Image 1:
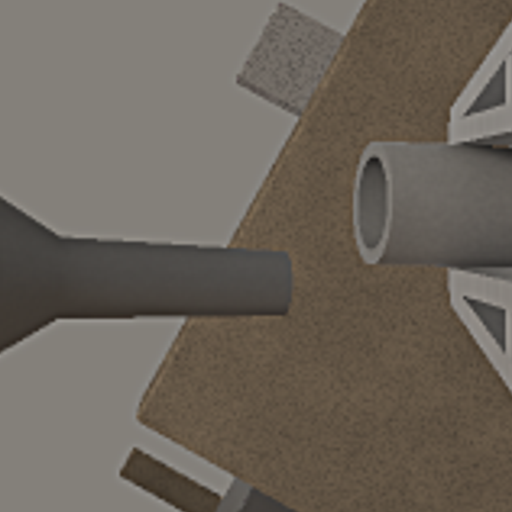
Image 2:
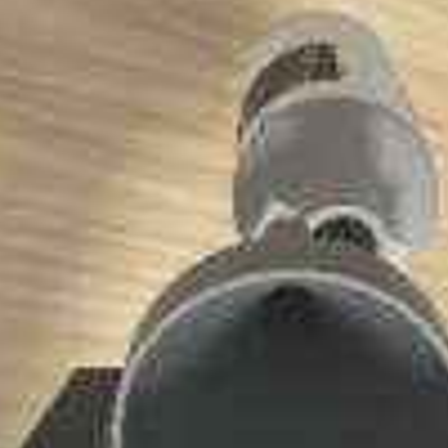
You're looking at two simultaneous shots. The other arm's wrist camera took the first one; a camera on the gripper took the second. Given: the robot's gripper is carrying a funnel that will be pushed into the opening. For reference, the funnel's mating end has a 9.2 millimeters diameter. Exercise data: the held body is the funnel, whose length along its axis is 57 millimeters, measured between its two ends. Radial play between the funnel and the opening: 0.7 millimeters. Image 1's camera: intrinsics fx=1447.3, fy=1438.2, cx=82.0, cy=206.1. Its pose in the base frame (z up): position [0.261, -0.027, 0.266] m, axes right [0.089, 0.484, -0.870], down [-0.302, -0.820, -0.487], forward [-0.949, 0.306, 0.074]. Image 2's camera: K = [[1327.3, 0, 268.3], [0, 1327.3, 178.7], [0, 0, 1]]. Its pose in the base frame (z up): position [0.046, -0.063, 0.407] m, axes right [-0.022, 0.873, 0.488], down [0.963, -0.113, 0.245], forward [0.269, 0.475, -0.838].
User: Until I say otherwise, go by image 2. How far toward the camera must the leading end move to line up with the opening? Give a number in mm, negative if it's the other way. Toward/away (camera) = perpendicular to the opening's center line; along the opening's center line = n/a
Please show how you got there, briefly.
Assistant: Image 2: leading end at [287, 240], opening at [342, 249]
Image 1: leading end at [284, 283], opening at [372, 203]
Let g be the gap along the axis, d the offset away from image 2's camera, and s the offset to the right in image 2
s ≈ -7.9 mm
In image 2 it looks -2.3 mm out along the axis: 0.35 g + 0.93 d + 0.05 s = -2.3
In image 1 it looks 9.4 mm out along the axis: 0.95 g - 0.28 d + 0.13 s = 9.4
Solving: g = 9.3 mm, d = -5.6 mm
=> -5.6
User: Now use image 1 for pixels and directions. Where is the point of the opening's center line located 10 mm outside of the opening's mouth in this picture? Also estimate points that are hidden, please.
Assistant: [285, 200]
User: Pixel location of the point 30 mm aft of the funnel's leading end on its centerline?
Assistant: [19, 276]
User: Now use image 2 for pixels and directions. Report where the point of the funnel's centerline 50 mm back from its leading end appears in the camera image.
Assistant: [291, 405]
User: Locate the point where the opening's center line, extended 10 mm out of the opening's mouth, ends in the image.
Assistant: [346, 274]
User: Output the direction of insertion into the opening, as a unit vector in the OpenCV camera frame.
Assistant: [0.00, -0.30, 0.95]
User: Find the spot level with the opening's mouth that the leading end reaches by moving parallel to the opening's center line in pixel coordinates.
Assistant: [286, 218]
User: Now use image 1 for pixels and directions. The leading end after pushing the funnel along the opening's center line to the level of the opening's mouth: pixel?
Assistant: [364, 285]
